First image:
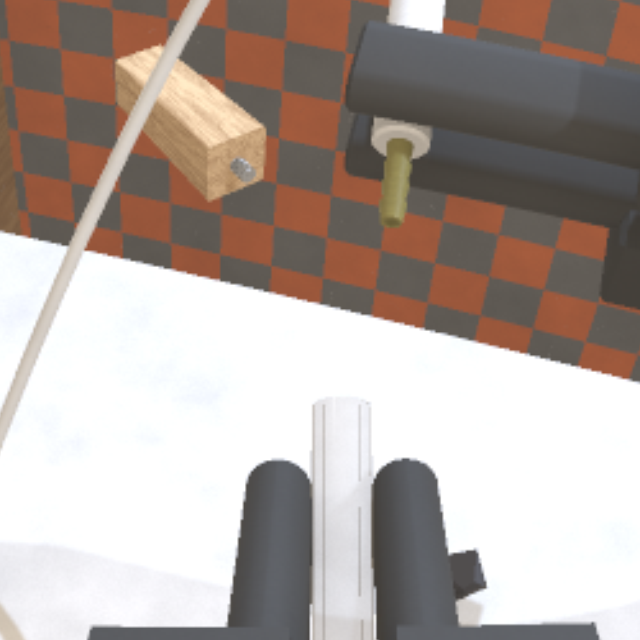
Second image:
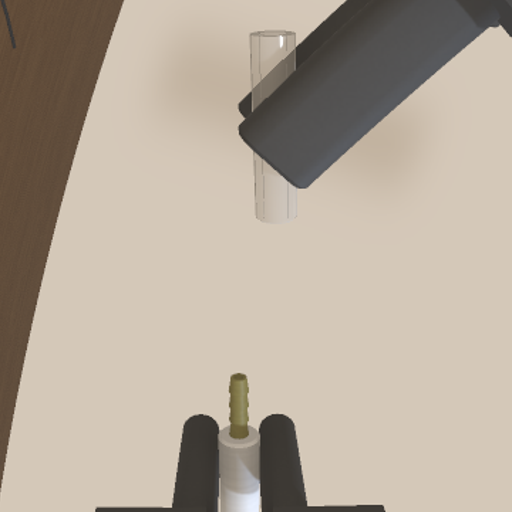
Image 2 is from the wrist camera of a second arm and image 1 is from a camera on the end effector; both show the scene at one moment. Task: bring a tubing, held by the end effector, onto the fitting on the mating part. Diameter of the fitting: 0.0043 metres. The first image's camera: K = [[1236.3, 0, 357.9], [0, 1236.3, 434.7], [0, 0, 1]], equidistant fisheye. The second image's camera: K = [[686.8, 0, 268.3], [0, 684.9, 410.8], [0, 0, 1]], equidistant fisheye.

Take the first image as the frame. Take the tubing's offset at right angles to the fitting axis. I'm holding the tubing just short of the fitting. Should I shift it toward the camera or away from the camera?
I should shift it away from the camera.
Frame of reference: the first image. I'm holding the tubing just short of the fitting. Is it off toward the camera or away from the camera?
It's off toward the camera.
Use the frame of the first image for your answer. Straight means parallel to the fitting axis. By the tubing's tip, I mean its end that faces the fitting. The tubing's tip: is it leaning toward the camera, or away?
toward
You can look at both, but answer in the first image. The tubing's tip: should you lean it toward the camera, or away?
away
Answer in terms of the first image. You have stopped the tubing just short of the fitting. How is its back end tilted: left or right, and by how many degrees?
Right, 7.3°
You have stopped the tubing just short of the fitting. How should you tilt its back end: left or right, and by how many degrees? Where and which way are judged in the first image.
Left, 7.3°
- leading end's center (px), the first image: x=341, y=405
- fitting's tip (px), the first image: x=391, y=222
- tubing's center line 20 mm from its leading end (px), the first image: x=342, y=553
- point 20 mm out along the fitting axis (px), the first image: x=376, y=342
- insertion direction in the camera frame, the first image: [0.11, -0.92, 0.37]
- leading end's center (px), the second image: x=276, y=216
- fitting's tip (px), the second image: x=238, y=377
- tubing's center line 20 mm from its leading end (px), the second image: x=274, y=115
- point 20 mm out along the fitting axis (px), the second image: x=238, y=286
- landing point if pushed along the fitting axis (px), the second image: x=272, y=369
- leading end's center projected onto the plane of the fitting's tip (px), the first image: x=369, y=194
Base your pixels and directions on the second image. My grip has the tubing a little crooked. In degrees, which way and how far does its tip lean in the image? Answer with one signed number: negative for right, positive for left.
-2.4°
